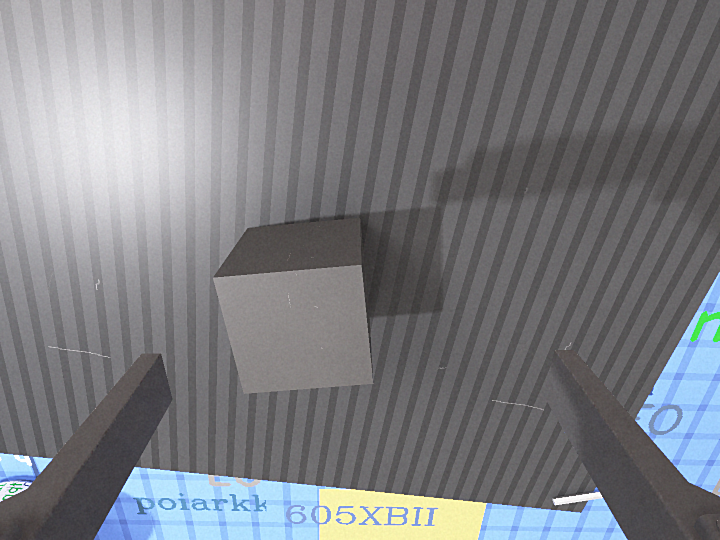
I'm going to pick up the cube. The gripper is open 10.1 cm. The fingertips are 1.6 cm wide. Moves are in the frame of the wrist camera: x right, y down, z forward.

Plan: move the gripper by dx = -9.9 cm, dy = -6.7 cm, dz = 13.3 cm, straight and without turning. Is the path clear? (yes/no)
no

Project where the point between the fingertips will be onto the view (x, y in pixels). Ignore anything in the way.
(188, 201)

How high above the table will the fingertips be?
-1.2 cm
